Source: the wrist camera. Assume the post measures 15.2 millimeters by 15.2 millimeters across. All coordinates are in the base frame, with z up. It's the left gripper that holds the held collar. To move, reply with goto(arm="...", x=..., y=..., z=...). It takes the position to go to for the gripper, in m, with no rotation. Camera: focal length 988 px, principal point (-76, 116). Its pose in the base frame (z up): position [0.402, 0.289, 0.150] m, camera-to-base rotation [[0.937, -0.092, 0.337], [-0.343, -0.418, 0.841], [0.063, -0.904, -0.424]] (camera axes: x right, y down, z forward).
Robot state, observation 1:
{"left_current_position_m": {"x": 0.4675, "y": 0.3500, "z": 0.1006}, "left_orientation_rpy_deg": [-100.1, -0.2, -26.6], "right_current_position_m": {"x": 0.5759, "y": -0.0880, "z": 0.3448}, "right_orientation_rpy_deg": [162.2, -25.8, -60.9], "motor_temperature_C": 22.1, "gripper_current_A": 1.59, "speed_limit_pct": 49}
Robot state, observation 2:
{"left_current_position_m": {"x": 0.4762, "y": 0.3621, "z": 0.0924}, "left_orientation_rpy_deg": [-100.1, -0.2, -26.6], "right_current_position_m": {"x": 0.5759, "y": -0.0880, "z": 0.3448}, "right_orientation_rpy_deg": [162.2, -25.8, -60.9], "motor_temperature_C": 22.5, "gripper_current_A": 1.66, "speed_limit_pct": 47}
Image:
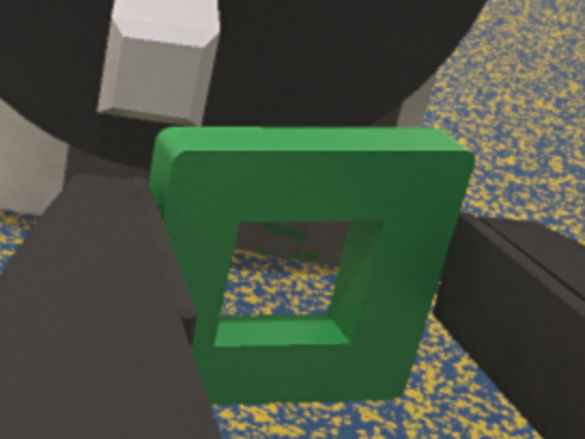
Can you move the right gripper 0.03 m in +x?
goto(arm="right", x=0.6059, y=-0.0880, z=0.3448)
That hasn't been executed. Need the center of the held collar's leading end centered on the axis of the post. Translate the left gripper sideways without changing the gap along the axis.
goto(arm="left", x=0.4633, y=0.3707, z=0.0995)
